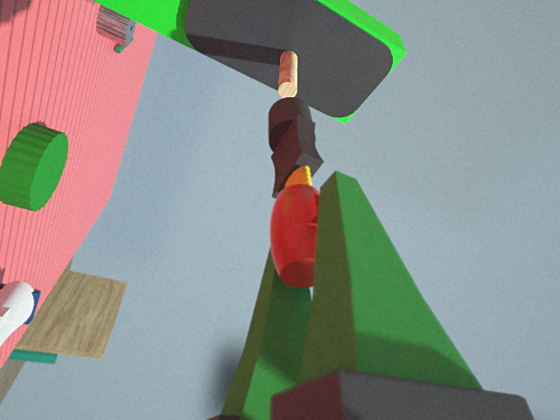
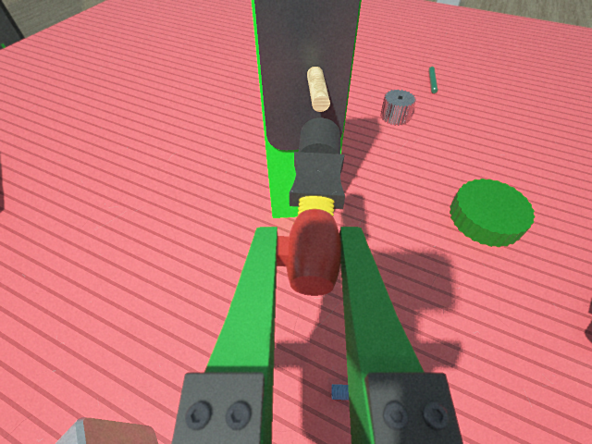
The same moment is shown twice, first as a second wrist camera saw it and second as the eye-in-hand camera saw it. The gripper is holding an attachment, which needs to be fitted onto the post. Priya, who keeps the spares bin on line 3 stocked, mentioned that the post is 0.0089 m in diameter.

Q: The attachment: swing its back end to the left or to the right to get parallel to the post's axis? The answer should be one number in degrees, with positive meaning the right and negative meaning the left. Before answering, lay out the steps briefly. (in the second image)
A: Leading end at (320, 134)
50 mm back along its center line: (315, 221)
If it were straight, that would be at (336, 221)
The difference has a component of 20.6 px to the left
At about 2.77 px/mm, that's 20.6 / 2.77 = 7.4 mm
Its back end leans asin(7.4 / 50) = 9° that way, so its leading end points to the right
Answer: +9

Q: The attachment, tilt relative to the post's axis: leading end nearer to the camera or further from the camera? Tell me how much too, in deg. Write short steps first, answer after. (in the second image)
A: If it were straight, the attachment would be seen about 39° from end-on
It's seen about 38° from end-on
Its back end leans 39 - 38 = 1° nearer to the camera, so its leading end points further from the camera
Answer: further, 1°

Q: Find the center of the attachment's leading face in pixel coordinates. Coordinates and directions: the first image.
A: (289, 116)

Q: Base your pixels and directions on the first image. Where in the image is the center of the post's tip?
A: (287, 90)

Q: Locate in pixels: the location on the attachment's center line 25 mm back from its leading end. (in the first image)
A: (293, 152)

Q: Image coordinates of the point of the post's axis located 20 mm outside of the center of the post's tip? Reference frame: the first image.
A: (286, 117)

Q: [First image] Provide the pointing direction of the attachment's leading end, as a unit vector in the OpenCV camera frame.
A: [-0.04, -0.72, 0.70]

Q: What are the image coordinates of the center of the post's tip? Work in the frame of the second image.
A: (321, 104)

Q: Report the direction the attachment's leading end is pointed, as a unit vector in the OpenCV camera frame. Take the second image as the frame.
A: [0.08, -0.79, 0.61]

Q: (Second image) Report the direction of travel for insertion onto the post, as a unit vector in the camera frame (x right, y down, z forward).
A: [-0.08, -0.79, 0.61]

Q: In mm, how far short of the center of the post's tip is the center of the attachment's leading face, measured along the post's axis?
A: 23.1 mm

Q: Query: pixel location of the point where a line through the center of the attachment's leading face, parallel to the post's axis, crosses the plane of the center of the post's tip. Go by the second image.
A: (314, 104)

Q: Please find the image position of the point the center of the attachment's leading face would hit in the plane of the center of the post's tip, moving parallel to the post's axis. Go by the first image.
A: (290, 85)

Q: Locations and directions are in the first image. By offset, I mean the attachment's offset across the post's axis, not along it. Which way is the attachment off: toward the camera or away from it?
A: Toward the camera, 2.9 mm.

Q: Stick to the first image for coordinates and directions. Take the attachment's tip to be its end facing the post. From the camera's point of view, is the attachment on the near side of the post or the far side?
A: The near side.
